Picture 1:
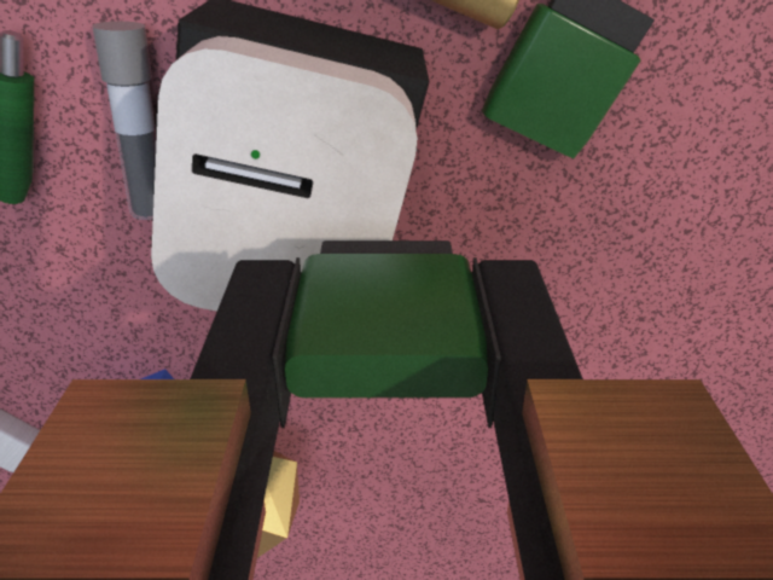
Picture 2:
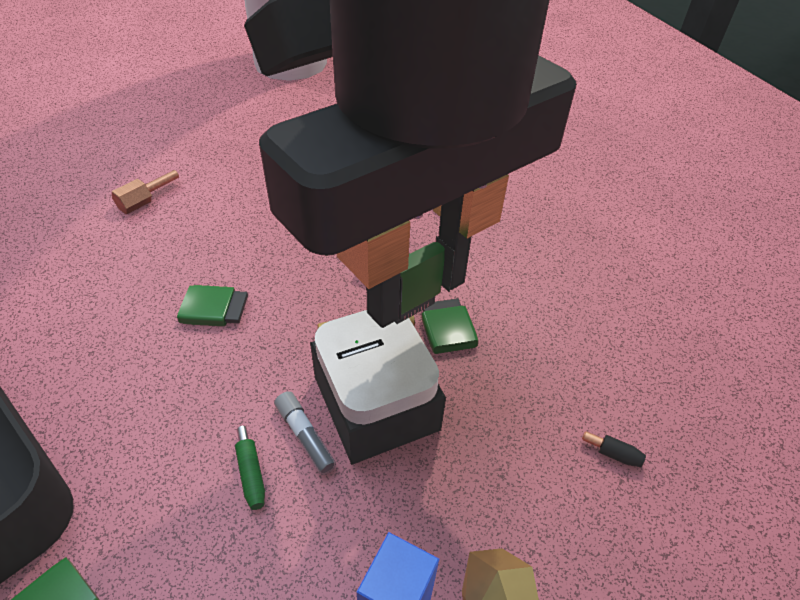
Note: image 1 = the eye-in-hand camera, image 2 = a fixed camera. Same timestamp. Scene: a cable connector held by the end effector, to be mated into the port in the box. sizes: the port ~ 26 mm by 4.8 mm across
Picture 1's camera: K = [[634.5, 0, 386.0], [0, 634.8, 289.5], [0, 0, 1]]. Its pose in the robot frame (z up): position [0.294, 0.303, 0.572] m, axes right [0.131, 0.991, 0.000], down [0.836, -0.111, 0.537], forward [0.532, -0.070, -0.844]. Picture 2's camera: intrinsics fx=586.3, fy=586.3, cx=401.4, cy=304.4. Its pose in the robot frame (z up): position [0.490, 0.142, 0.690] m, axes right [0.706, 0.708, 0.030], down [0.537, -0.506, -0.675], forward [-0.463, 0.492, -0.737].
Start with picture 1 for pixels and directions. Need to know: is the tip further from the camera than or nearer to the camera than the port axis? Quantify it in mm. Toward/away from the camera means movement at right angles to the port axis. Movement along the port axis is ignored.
Further, 1 mm

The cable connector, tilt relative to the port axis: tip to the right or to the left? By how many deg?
0 degrees

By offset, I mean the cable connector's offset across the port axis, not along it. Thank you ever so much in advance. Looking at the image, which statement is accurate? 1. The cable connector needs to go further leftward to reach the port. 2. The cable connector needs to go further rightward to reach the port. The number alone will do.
1

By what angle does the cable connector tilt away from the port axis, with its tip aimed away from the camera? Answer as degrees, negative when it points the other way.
0

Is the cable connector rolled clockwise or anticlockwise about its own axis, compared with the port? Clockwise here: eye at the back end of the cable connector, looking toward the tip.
Anticlockwise

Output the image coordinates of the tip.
(386, 249)

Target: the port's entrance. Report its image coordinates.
(252, 176)

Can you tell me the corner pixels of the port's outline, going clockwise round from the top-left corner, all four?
(192, 152), (314, 179), (310, 199), (190, 173)

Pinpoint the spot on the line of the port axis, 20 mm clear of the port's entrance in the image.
(233, 217)

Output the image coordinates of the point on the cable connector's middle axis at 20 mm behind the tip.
(386, 305)

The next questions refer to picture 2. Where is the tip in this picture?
(413, 311)

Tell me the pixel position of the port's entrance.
(360, 349)

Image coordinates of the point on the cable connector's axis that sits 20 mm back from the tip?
(415, 284)

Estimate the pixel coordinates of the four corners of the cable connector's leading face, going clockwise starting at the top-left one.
(391, 320), (430, 299), (435, 303), (396, 325)

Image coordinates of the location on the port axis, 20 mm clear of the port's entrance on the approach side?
(359, 324)

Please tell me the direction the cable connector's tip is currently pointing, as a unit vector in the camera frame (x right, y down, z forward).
[-0.03, 0.68, 0.74]

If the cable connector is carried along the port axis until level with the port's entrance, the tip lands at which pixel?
(412, 333)

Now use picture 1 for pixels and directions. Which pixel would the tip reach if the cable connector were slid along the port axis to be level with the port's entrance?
(386, 210)
